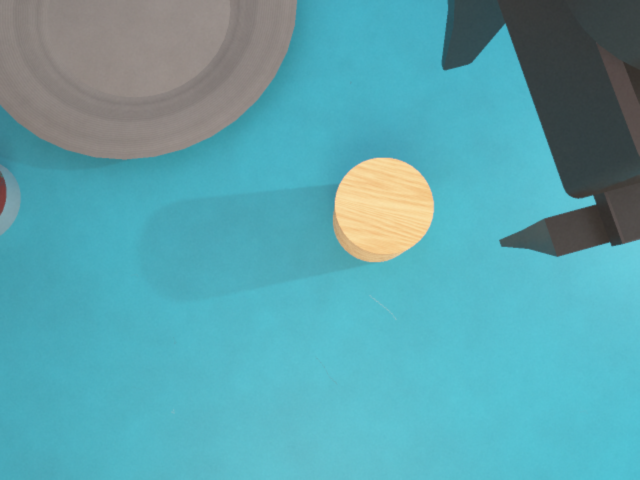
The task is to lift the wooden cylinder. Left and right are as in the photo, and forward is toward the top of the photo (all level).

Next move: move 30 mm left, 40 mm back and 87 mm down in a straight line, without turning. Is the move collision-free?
No.
